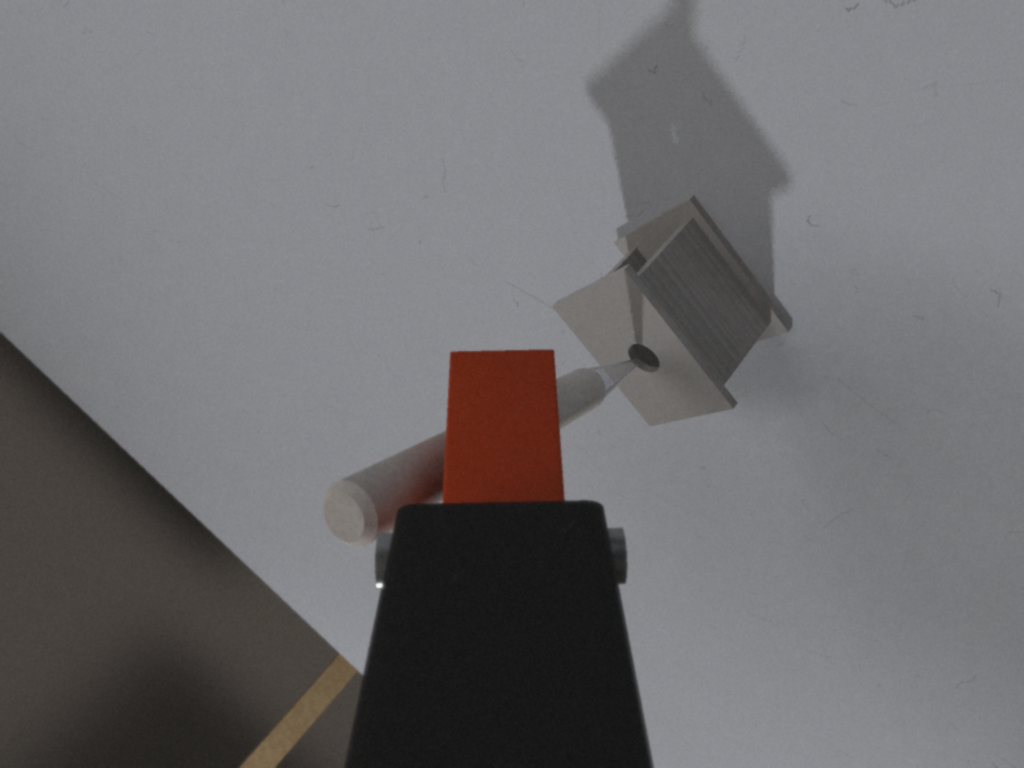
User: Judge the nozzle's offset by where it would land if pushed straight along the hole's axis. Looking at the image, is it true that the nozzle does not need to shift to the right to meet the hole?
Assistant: No
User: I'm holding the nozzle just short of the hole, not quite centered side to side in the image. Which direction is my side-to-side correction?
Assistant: Rightward.
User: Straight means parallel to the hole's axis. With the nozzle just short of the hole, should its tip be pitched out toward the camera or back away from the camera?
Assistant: Out toward the camera
